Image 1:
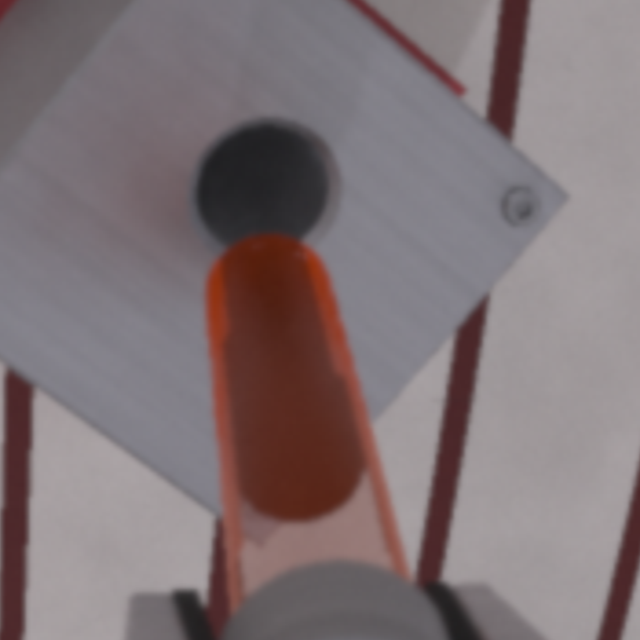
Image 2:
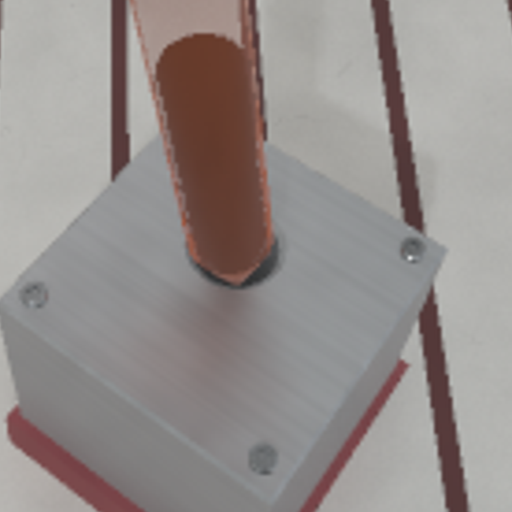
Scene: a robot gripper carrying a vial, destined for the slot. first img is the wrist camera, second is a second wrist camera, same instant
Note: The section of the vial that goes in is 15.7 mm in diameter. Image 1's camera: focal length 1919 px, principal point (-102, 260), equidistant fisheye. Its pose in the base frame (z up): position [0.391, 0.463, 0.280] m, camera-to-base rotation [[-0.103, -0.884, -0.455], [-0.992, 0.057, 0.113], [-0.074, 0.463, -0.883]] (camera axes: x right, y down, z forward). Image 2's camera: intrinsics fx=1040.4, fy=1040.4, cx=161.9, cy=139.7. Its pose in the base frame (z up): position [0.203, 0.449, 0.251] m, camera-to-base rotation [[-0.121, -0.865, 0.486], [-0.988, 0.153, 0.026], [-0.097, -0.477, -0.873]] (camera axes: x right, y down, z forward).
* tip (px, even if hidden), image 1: (261, 257)
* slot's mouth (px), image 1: (265, 194)
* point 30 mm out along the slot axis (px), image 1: (323, 273)
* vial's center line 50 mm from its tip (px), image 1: (290, 415)
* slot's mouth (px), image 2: (235, 244)
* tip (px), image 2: (236, 274)
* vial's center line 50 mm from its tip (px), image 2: (208, 115)
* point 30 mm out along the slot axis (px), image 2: (247, 155)
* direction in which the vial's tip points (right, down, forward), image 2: [0.14, 0.60, 0.79]
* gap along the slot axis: 1.8 mm
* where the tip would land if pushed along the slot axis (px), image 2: (235, 279)
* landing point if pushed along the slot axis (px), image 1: (258, 252)
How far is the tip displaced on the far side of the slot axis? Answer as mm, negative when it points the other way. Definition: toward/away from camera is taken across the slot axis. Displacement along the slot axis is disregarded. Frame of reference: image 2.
-7.8
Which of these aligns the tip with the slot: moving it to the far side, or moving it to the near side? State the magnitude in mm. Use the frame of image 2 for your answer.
far side, 7.8 mm
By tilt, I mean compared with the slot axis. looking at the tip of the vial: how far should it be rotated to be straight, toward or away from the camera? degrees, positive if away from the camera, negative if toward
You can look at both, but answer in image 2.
-1.6°
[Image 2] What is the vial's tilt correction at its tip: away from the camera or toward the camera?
The tip needs 1.6° toward the camera.
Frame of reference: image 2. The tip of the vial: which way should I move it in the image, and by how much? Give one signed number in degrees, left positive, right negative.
8.8°
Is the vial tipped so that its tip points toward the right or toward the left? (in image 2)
Its tip points toward the right.
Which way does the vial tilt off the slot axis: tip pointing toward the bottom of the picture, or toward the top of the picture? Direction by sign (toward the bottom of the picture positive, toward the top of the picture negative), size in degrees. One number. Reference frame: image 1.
0.0
